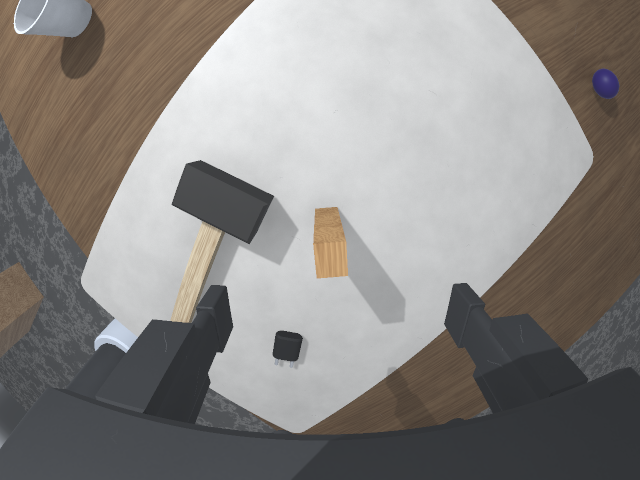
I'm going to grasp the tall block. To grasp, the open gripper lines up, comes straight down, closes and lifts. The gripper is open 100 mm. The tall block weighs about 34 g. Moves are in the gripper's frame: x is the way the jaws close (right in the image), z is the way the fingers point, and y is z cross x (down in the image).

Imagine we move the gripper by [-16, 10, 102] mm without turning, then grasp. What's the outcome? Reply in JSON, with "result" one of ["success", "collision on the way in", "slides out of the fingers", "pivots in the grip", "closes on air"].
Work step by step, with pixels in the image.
Open fingertips: [247, 247] and [376, 247]
Their height above the table: 72 mm
Way in: clear.
The fingers overlap it by 28 mm from their tips.
Width at the pads: 24 mm
Once gripped, the pads press on it head-on.
Weight: about 34 g
Center of mass: [328, 236], 1 mm horizontally from the middle of where it's gripped
The pads can hold that.
Answer: {"result": "success"}
